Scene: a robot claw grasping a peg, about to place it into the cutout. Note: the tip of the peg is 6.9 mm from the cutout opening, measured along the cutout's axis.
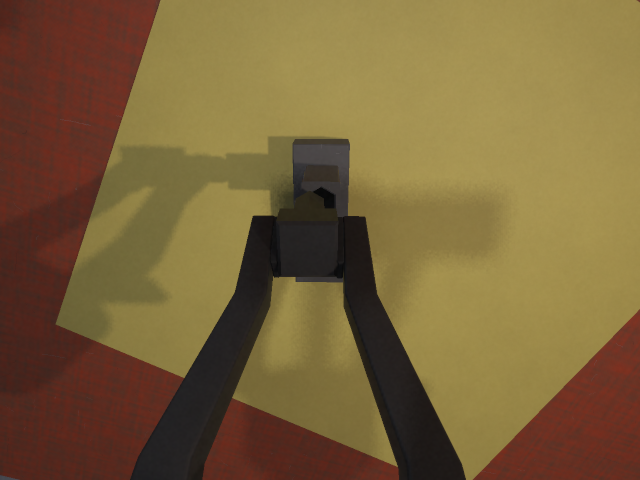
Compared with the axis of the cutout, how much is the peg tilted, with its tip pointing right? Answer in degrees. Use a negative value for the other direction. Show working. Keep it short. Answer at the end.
Tip at [309, 206]
30 mm back along its center line: [308, 232]
If it were straight, that would be at [305, 232]
The difference has a component of 2.5 px right
At about 3.03 px/mm, that's 2.5 / 3.03 = 0.8 mm
Its back end leans asin(0.8 / 30) = 2° that way, so its tip points left
Answer: -2

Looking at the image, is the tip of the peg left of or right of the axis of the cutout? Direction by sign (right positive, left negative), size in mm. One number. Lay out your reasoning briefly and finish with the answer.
Tip at [309, 206], cutout at [320, 202]
Gap along the axis ≈ 6.9 mm
Pushed straight in, it lands at [310, 201]
Its miss has a component of 10.3 px left
Scale that way ≈ 2.4 px/mm
Offset = 10.3 / 2.4 = 4.3 mm
Answer: -4.3

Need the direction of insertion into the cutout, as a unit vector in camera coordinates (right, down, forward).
[0.03, -0.37, 0.93]

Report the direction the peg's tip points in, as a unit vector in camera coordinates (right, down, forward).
[0.00, -0.37, 0.93]

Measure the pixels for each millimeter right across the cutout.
2.4

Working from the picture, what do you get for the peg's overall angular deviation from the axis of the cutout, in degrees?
2°

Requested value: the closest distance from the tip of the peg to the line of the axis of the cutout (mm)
4.3 mm
